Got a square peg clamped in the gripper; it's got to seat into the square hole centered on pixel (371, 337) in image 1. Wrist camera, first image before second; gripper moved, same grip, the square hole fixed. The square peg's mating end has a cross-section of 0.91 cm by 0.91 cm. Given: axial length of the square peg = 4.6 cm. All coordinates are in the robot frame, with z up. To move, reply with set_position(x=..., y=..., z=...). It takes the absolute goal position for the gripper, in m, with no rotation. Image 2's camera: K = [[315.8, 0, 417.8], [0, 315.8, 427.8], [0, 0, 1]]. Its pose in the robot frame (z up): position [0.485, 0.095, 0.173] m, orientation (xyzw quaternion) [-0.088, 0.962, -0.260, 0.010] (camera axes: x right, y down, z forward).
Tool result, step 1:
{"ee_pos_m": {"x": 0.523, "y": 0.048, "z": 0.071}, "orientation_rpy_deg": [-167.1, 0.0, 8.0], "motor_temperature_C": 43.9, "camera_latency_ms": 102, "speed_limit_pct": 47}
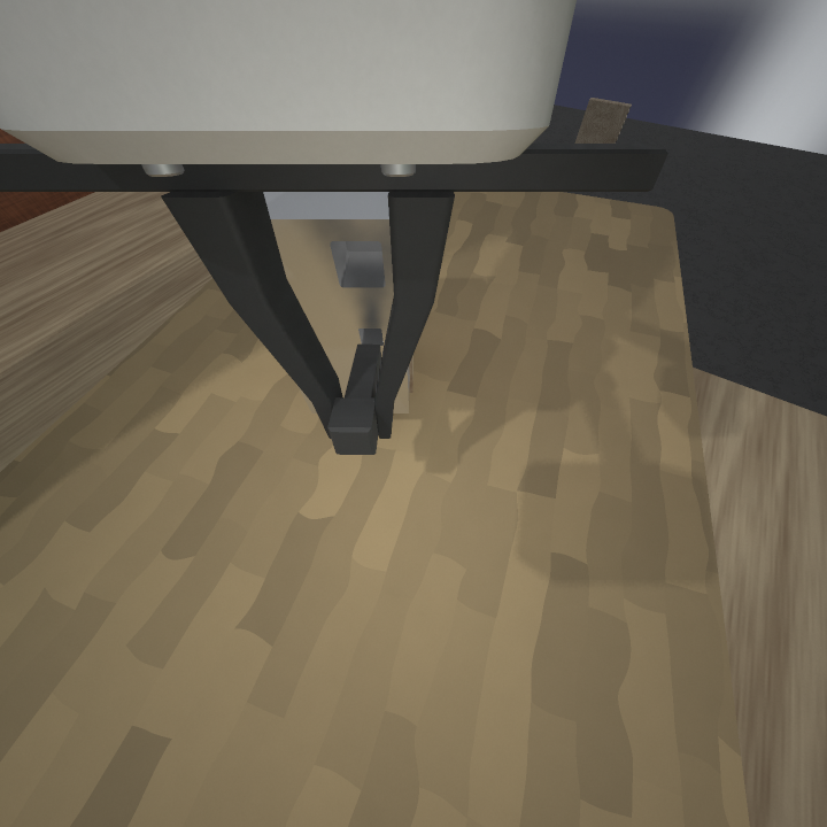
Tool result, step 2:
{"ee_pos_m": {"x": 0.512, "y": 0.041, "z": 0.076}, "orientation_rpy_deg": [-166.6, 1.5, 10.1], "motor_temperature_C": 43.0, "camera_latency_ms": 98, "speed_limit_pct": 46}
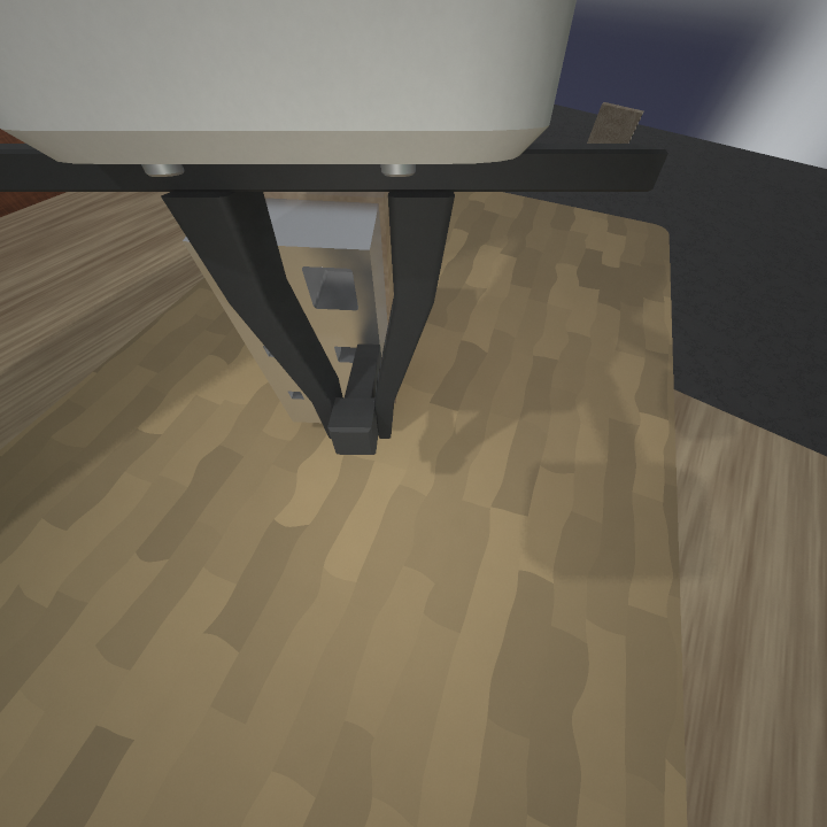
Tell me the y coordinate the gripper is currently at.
0.041
